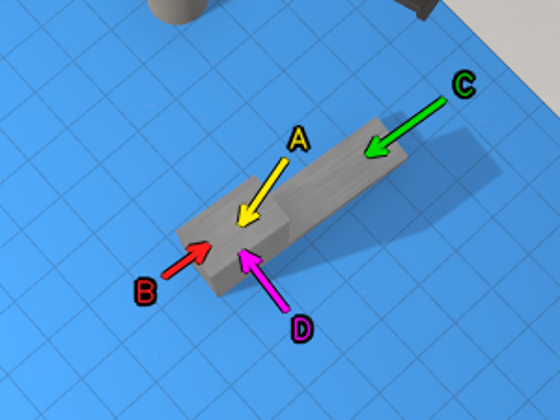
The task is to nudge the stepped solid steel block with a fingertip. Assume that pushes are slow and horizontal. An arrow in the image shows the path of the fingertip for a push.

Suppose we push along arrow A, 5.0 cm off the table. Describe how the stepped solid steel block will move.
It slides, and turns counterclockwise by about 15° (seen from above).
